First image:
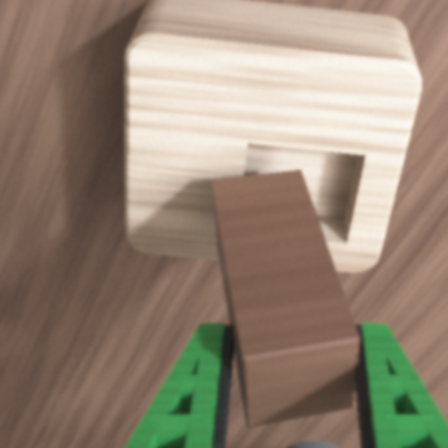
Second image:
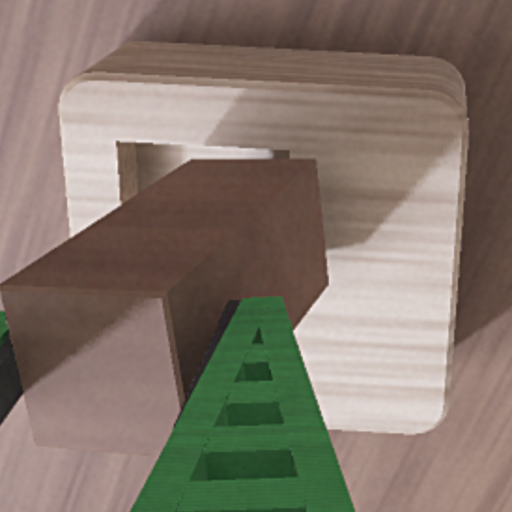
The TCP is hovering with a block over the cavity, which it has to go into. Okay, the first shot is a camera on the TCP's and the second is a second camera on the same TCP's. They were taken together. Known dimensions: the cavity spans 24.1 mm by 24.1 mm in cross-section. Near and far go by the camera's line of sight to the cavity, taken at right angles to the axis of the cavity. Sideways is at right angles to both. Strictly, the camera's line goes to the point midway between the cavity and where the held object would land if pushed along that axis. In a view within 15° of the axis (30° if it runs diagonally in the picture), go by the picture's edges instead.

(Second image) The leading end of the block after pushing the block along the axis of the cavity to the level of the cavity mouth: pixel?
[264, 214]

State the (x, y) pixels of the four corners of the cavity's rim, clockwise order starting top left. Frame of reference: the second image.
[115, 140], [289, 150], [289, 306], [126, 297]

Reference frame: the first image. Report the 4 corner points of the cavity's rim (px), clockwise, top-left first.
[247, 142], [366, 154], [347, 243], [237, 233]

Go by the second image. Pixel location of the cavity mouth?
[205, 226]

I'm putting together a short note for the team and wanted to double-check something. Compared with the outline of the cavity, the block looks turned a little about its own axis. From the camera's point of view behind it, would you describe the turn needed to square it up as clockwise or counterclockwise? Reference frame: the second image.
Clockwise

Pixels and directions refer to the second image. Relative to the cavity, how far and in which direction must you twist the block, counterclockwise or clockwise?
Twist it 7° clockwise.

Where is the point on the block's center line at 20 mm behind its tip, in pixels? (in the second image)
[198, 279]

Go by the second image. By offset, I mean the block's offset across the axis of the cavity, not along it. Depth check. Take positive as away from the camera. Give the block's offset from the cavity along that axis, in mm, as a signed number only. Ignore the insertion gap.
-6

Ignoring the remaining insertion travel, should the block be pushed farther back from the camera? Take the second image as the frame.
Yes.

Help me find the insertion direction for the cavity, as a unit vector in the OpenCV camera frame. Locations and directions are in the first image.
[0.00, -0.53, 0.85]

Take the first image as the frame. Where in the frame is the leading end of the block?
[257, 207]

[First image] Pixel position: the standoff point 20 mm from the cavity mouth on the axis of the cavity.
[300, 263]

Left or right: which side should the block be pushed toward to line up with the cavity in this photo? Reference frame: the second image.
left

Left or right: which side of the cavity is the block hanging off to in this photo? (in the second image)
right

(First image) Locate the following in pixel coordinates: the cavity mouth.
[299, 195]

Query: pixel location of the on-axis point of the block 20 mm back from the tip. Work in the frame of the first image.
[275, 278]

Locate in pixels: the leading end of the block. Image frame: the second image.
[262, 220]

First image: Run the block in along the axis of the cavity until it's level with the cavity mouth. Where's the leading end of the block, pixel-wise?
[258, 200]

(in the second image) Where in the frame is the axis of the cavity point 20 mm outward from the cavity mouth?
[167, 289]

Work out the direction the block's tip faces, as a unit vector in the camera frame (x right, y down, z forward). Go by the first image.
[-0.20, -0.55, 0.81]

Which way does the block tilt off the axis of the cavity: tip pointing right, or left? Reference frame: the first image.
Left
